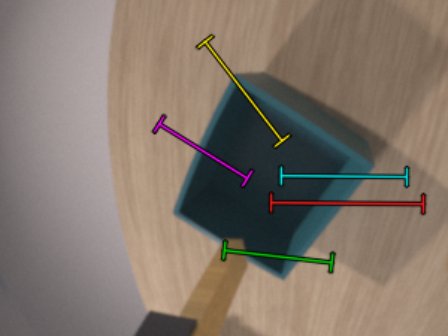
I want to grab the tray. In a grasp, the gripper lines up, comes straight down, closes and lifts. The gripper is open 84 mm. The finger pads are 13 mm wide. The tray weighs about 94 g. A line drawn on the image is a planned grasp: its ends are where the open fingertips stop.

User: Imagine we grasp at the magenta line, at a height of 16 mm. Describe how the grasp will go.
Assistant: It's held firmly, and lifts cleanly.
